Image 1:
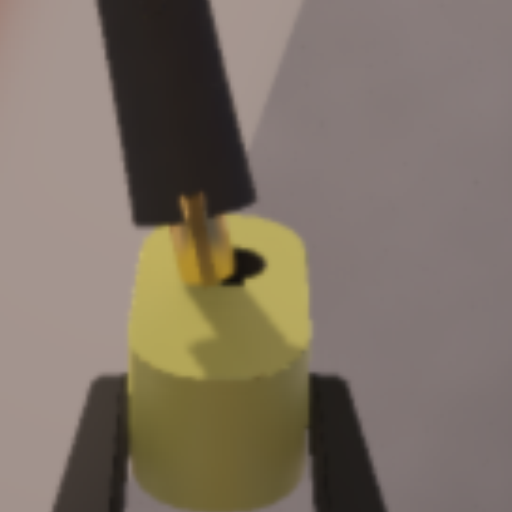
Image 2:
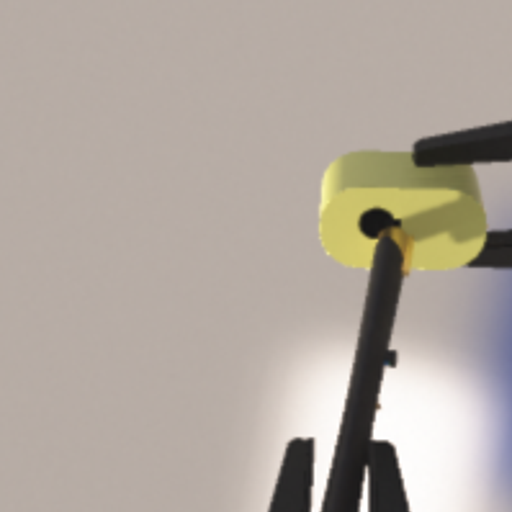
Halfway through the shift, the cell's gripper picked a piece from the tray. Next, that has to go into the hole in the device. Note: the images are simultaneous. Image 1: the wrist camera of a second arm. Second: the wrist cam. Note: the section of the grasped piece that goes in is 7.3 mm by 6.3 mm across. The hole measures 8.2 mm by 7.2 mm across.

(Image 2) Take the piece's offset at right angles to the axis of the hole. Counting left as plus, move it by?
3.3 mm

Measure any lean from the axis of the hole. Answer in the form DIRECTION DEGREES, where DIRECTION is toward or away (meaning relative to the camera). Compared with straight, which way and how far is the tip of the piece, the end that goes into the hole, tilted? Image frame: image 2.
toward 11

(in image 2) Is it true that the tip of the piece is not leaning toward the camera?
No

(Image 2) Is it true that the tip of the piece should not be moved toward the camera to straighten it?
Yes

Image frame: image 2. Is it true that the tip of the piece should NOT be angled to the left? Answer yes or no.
no

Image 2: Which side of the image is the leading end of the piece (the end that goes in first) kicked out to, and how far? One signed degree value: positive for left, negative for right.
-10°

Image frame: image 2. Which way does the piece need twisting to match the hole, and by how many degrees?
Clockwise, 7°

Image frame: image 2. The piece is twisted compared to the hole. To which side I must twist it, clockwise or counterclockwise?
Clockwise

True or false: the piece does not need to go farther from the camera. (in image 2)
True

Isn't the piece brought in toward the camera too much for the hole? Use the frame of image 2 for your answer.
No

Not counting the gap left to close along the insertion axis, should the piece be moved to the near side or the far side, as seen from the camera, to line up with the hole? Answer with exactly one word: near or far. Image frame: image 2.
near
